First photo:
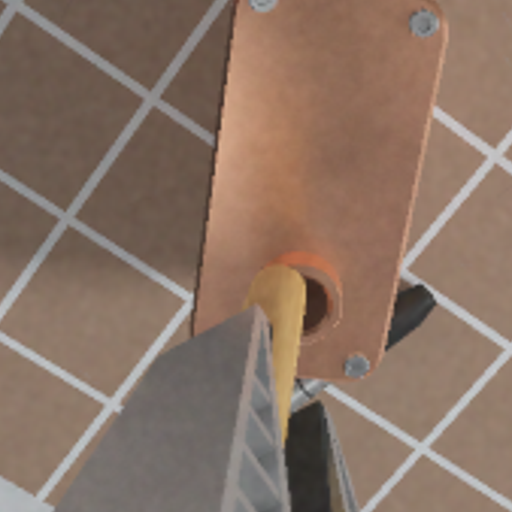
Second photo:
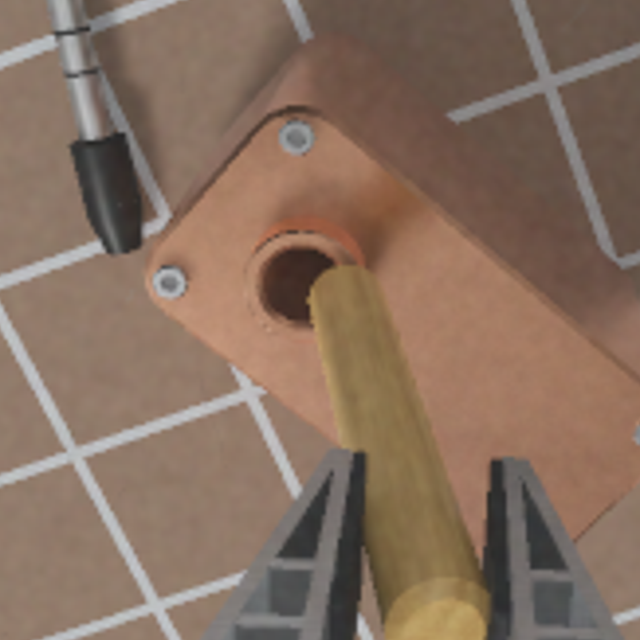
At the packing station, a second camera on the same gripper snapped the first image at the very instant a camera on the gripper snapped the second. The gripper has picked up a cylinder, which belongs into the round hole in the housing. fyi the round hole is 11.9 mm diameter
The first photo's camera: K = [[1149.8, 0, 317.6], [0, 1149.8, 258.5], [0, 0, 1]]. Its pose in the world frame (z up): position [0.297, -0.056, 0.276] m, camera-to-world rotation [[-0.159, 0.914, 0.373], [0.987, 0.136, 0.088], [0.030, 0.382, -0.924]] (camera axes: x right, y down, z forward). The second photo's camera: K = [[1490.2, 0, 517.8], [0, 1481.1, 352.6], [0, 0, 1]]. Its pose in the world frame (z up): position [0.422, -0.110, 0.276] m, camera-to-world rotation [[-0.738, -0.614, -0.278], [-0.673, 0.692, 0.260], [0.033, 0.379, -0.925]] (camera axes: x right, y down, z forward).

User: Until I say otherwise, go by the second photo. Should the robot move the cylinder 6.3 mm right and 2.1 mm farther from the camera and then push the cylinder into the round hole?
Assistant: Not yet. That move goes the wrong way. Tilt the cylinder's tail end 11° left, pivoting on its leading end. Move the cylinder 6.3 mm left and 2.1 mm farther from the camera. Then guide it straight in.
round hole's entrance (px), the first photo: (298, 306)
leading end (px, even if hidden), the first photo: (278, 290)
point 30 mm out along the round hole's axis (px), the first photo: (301, 378)
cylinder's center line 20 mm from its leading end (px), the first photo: (271, 317)
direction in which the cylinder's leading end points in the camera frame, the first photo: [0.03, -0.21, 0.98]
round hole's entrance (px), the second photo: (302, 287)
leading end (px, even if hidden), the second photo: (345, 295)
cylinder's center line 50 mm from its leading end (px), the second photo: (393, 462)
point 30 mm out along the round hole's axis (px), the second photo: (279, 365)
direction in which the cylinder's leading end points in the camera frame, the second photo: [-0.21, -0.42, 0.88]
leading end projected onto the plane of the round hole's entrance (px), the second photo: (348, 285)
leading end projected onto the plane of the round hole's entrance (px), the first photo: (278, 281)

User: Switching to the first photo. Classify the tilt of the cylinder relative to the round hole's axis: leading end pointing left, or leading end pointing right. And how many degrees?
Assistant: right, 3°
